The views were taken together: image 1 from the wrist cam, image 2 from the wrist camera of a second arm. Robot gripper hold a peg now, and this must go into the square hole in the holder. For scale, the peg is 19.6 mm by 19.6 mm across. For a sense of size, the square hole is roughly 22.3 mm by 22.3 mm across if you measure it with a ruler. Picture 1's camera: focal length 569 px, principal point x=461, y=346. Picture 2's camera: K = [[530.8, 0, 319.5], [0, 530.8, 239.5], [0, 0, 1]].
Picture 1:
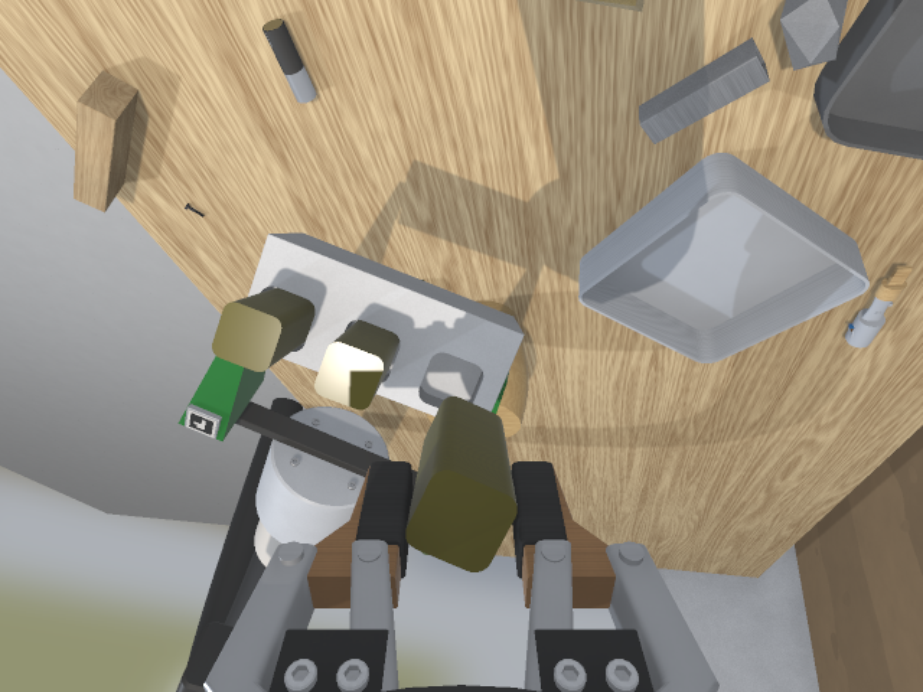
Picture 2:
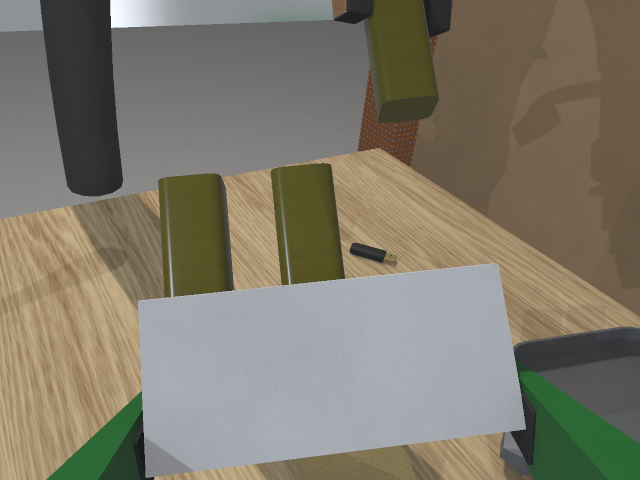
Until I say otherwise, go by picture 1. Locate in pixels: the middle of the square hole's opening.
x=450, y=384
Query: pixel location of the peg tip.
x=463, y=433
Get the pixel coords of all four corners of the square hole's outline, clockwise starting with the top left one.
x=434, y=348, x=487, y=369, x=466, y=418, x=414, y=399
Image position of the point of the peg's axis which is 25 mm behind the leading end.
x=462, y=469
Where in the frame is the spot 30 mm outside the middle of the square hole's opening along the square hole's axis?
x=449, y=407
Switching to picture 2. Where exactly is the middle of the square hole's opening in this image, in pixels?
x=422, y=276
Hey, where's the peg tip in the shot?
x=407, y=110
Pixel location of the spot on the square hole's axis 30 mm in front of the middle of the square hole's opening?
x=408, y=186
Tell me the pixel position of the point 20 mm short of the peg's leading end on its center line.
x=399, y=57
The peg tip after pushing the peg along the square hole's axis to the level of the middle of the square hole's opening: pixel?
x=432, y=275
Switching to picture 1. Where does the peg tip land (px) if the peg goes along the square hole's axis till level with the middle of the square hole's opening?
x=463, y=382
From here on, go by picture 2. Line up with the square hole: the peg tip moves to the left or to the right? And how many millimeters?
3.4 mm left
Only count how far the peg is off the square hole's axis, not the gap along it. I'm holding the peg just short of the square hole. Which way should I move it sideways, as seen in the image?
Left.
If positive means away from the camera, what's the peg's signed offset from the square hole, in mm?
+3.5 mm
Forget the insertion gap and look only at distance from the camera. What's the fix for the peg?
Move it toward the camera.
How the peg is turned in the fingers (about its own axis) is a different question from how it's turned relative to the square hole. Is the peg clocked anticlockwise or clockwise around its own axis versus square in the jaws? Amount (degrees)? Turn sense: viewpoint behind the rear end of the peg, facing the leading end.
25° clockwise
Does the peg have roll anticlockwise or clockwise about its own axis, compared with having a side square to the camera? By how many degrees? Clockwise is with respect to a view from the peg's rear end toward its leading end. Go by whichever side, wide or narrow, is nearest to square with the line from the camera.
12° anticlockwise
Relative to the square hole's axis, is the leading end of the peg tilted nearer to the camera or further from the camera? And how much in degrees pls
1° further
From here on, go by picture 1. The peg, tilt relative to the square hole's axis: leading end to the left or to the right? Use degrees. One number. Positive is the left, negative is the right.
0
